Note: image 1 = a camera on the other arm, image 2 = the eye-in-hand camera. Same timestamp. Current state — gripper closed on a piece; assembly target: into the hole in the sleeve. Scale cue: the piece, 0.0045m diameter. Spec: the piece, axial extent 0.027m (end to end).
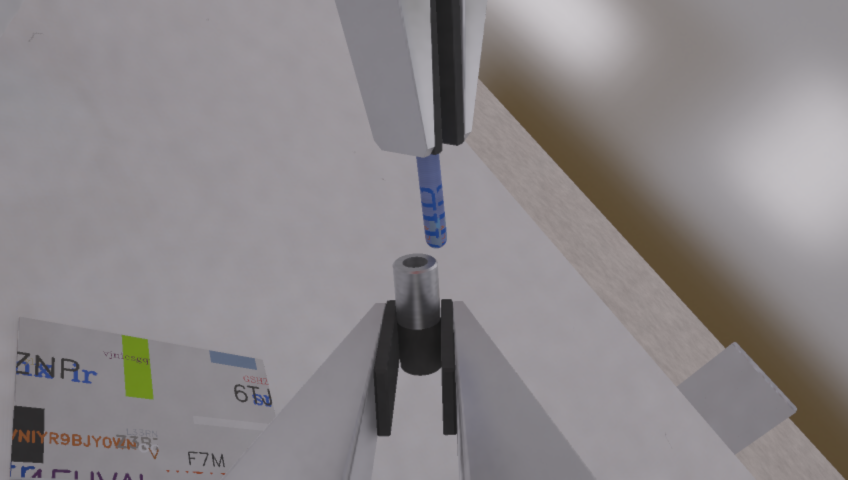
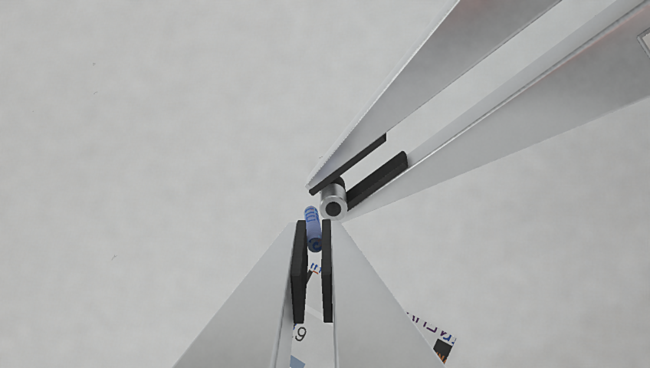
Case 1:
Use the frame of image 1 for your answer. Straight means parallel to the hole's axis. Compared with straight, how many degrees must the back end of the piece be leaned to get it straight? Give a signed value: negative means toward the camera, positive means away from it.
+4°
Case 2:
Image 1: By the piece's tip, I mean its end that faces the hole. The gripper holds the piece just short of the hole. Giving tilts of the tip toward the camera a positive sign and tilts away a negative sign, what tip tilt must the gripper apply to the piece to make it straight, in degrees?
+4°
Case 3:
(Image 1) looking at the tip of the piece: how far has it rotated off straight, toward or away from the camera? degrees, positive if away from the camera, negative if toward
+4°
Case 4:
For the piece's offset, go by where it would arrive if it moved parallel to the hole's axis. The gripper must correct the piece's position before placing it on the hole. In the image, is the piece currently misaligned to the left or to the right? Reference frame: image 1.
To the right
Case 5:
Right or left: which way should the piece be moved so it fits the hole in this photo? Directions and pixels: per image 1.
left
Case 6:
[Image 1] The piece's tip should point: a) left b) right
a
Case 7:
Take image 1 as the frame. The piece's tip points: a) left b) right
b
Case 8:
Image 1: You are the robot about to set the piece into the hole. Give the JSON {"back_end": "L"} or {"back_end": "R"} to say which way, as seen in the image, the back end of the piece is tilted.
{"back_end": "L"}
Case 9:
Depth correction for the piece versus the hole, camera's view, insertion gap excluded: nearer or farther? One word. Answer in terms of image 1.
nearer
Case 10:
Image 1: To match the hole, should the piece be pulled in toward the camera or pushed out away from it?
Pulled in
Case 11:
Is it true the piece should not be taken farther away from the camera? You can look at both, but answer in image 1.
Yes
